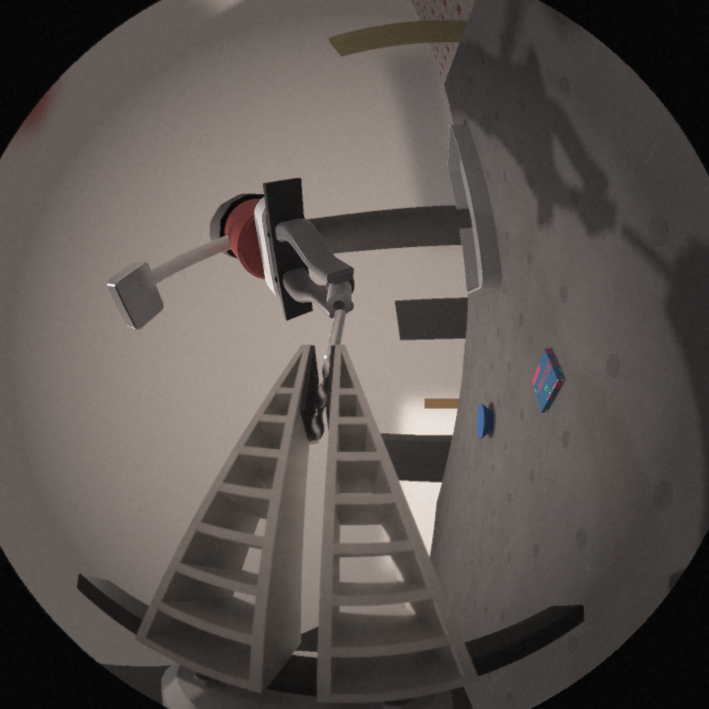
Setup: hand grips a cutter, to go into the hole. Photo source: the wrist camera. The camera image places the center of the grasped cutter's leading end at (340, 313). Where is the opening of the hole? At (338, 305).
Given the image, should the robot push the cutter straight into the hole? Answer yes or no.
No. Swing the cutter's rear end 6.1° to the right and 4.3° toward the viewer, pivoting on its leading end. Shift the cutter 1.0 mm to the left and 0.9 mm toward the viewer. Then push it straight in.
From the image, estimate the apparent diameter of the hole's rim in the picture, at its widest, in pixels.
12
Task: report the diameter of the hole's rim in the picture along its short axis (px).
10
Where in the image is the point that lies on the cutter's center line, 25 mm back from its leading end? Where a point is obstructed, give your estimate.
(331, 356)
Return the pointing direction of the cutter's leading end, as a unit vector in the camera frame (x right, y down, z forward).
[0.11, -0.74, 0.66]
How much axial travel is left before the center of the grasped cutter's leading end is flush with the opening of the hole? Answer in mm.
4.8 mm
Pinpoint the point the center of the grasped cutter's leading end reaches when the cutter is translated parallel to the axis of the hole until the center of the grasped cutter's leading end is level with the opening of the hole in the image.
(341, 307)
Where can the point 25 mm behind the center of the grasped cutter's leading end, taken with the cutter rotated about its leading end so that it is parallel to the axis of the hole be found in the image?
(338, 353)
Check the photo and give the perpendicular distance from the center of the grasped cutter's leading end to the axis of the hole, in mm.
1.3
